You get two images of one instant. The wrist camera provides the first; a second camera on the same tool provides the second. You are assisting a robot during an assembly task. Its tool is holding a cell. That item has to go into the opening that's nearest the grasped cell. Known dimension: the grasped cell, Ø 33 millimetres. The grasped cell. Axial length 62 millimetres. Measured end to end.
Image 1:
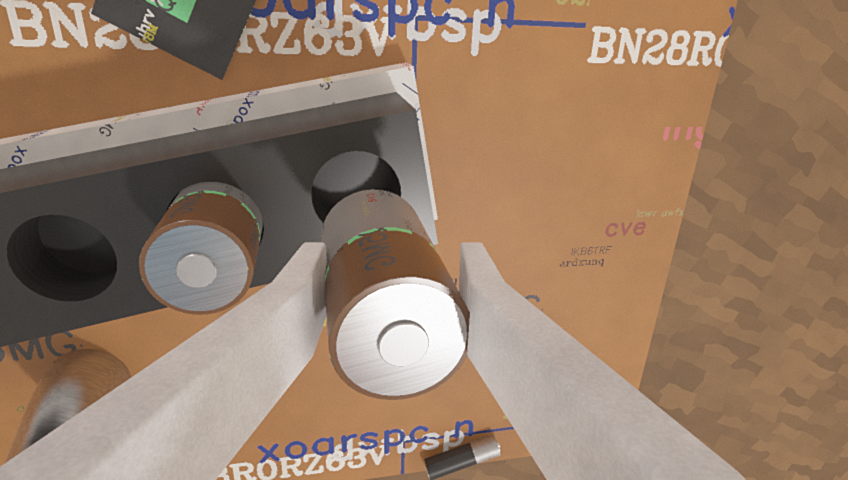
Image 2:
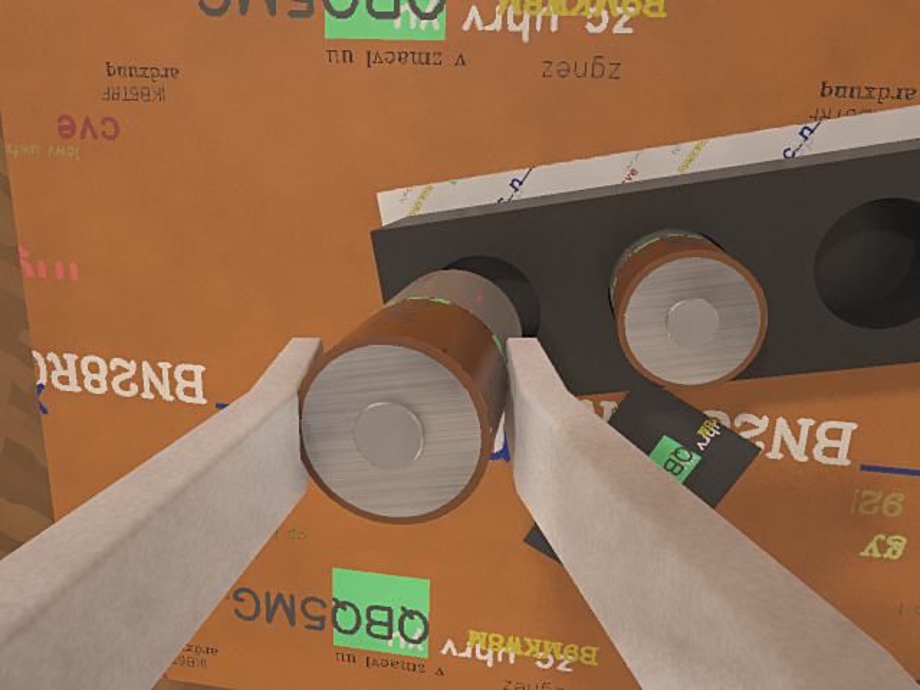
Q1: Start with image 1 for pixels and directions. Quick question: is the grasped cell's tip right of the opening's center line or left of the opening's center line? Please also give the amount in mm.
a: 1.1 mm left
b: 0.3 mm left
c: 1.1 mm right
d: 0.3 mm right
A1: c
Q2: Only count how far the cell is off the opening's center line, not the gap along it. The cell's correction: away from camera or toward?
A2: Toward the camera.
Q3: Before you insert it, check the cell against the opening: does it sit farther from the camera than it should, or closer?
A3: Farther
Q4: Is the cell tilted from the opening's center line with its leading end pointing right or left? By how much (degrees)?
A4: 0.0 degrees
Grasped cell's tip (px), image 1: (372, 237)
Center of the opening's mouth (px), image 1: (357, 195)
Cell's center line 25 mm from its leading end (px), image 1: (382, 271)
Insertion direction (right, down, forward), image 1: [-0.21, -0.41, 0.89]
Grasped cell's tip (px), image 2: (453, 337)
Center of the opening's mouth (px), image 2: (480, 314)
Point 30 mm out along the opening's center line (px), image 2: (464, 341)
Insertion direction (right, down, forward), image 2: [0.15, -0.26, 0.95]
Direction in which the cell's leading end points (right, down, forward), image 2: [0.15, -0.26, 0.95]
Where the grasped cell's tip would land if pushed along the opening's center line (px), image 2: (474, 305)
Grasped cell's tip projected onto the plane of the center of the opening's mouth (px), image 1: (361, 201)
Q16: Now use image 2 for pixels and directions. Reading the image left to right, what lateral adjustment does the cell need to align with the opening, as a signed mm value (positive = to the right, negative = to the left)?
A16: +1.7 mm
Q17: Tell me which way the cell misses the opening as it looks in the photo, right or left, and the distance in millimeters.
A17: Left, 1.7 millimeters
